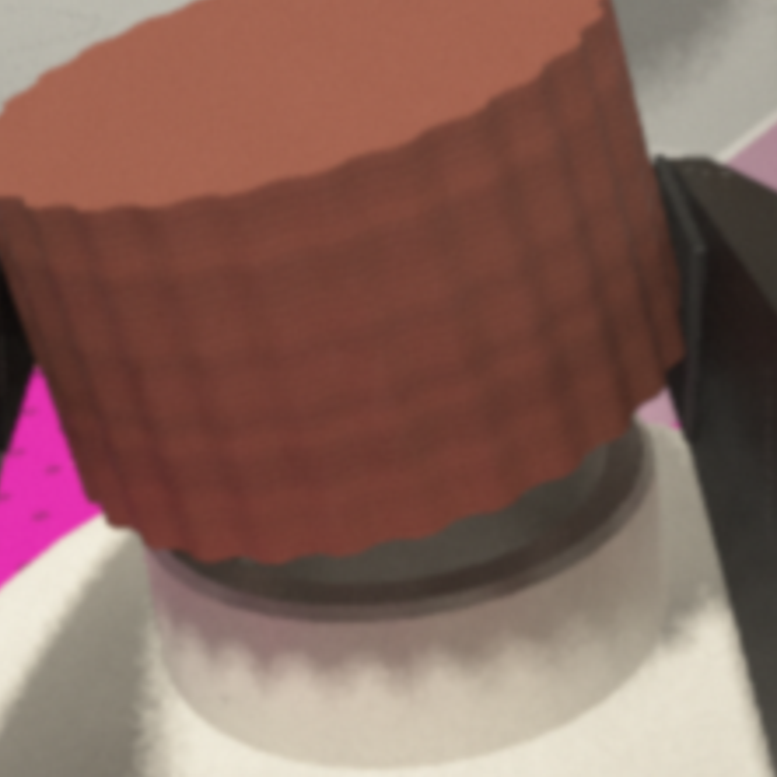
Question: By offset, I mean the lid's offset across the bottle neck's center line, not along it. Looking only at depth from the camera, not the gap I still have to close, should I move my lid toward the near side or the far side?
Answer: Toward the far side.
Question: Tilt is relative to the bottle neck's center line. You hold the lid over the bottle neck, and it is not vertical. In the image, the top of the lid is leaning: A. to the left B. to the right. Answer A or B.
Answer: A
